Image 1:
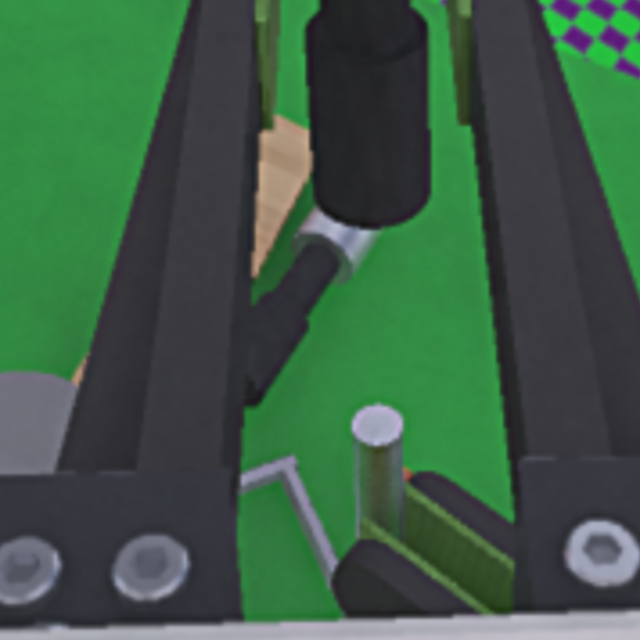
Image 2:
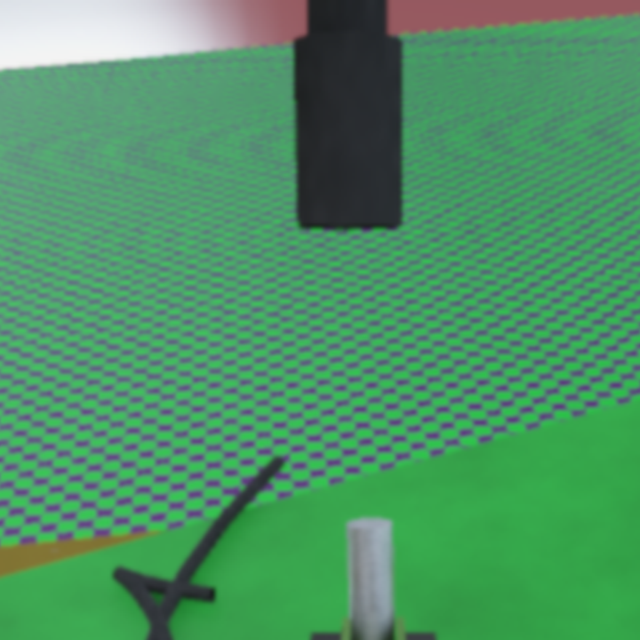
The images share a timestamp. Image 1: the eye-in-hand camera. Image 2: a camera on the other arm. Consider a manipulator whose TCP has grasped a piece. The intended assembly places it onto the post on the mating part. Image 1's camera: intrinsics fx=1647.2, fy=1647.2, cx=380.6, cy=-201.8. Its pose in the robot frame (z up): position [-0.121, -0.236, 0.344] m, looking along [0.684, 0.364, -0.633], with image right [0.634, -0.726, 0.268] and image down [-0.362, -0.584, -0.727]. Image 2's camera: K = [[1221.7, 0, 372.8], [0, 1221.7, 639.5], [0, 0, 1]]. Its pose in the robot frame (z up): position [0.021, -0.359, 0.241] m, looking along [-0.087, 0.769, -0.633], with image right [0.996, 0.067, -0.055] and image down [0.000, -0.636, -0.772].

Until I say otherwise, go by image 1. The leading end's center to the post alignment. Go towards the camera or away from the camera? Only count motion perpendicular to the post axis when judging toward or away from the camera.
away
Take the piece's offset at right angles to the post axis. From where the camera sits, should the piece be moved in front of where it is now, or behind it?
behind
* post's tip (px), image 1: (377, 424)
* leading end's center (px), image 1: (372, 192)
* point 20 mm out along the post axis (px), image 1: (374, 316)
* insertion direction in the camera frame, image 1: [0.02, 0.89, 0.45]
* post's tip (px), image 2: (369, 523)
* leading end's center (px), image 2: (349, 228)
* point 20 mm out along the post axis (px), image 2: (365, 391)
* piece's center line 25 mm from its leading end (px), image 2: (347, 34)
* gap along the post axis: 43.1 mm
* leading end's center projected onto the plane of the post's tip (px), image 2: (358, 525)
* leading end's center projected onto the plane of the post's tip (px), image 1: (379, 437)
